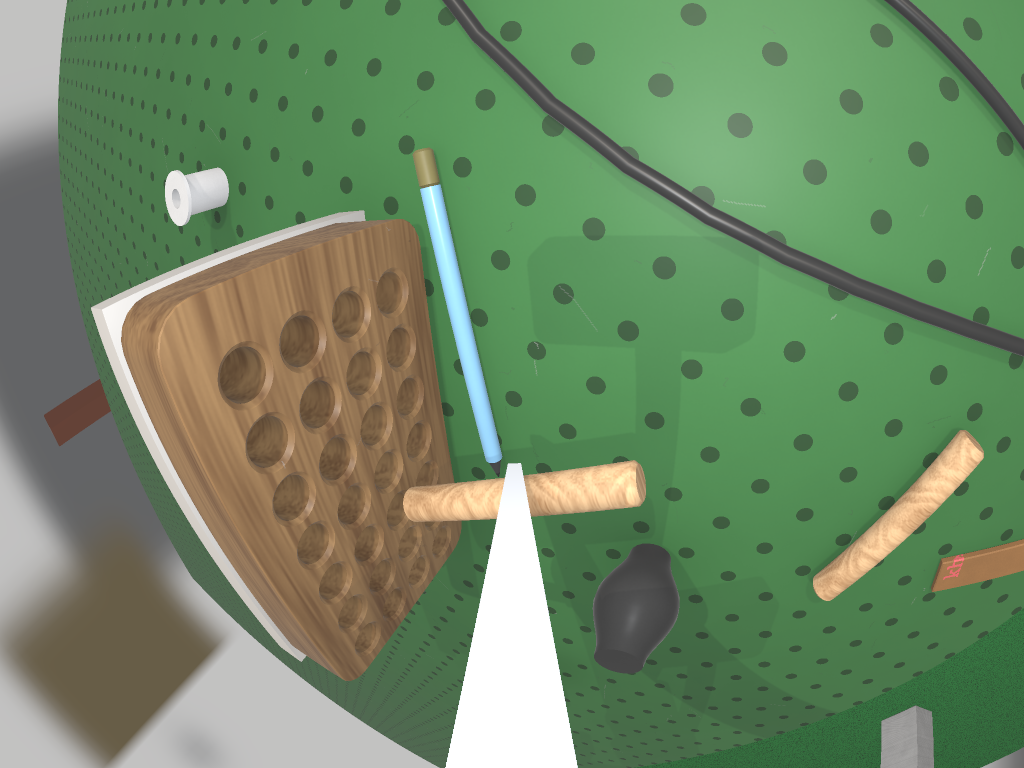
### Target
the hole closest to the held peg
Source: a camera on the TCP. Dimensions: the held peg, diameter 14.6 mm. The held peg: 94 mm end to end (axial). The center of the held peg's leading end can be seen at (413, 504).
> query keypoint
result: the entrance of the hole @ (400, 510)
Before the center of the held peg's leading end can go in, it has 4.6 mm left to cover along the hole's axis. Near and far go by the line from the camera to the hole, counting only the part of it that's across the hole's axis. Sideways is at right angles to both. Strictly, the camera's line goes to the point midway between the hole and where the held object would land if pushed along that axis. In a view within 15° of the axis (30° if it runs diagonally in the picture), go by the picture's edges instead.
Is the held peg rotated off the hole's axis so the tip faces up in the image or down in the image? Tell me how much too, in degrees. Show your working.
Tip at (413, 504)
50 mm back along its center line: (518, 496)
If it were straight, that would be at (525, 540)
The difference has a component of 38.6 px up in the image
At about 2.75 px/mm, that's 38.6 / 2.75 = 14.0 mm
Its rear end leans asin(14.0 / 50) = 16° that way, so its tip points down in the image
Answer: 16° down
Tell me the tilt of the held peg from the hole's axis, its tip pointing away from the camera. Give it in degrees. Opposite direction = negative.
15
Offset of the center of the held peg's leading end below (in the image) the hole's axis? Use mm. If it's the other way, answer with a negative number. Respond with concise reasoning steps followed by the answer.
Tip at (413, 504), hole at (400, 510)
Gap along the axis ≈ 4.6 mm
Pushed straight in, it lands at (404, 501)
Its miss has a component of 10.1 px up in the image
Scale that way ≈ 2.37 px/mm
Offset = 10.1 / 2.37 = 4.3 mm
Answer: -4.3
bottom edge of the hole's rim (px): (394, 527)
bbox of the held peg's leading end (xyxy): [403, 490, 422, 518]
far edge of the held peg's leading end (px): (422, 506)
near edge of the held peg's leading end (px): (403, 501)
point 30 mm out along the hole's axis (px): (462, 532)
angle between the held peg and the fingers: 72°
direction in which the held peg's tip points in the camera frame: [-0.86, 0.20, 0.47]
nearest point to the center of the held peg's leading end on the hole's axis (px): (409, 513)
